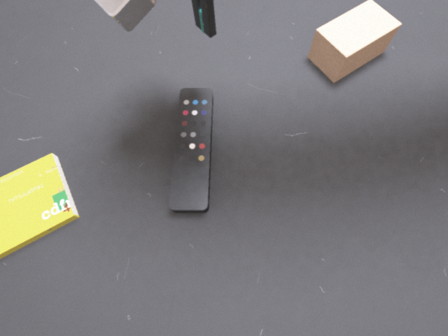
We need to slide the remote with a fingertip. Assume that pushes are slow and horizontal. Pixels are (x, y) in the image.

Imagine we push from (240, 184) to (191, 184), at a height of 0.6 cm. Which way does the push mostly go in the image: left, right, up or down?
left

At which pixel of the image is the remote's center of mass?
(193, 146)

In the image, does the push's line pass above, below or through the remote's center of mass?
Below it

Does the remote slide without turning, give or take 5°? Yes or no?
No
